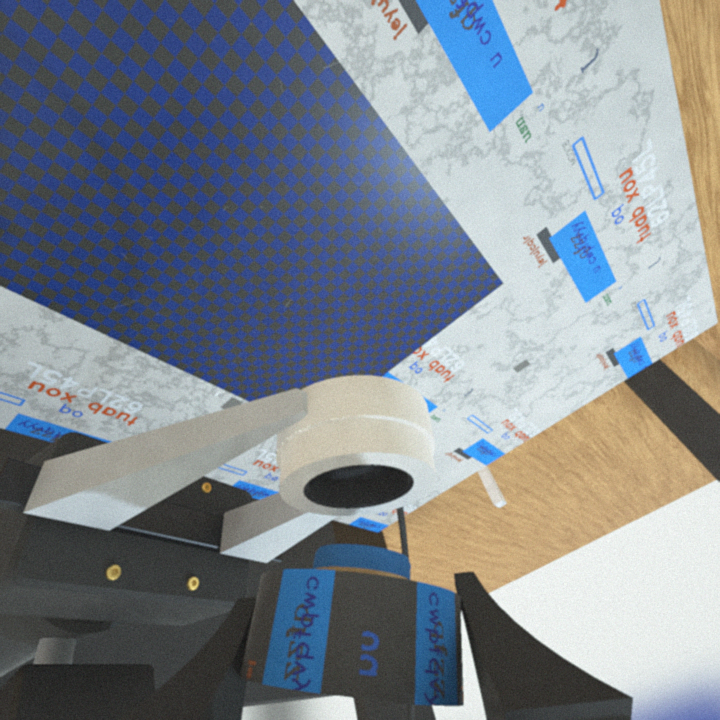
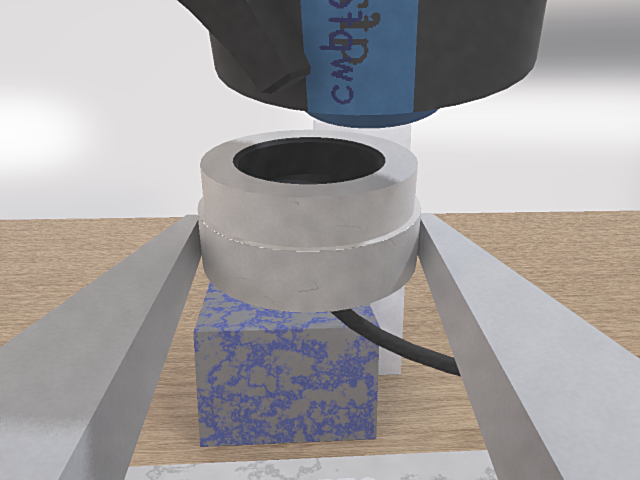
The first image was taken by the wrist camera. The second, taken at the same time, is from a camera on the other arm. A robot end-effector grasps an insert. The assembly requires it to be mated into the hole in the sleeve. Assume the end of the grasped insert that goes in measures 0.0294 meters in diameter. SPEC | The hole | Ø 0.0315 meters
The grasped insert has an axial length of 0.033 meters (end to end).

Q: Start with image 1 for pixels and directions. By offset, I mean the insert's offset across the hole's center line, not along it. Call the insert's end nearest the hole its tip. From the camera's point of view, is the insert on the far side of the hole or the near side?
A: The far side
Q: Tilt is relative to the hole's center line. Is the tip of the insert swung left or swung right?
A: It's swung right.
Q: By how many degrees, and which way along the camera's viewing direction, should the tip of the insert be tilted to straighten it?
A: 3° away from the camera
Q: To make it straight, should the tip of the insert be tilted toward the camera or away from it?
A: The tip should be tilted 3° away from the camera.
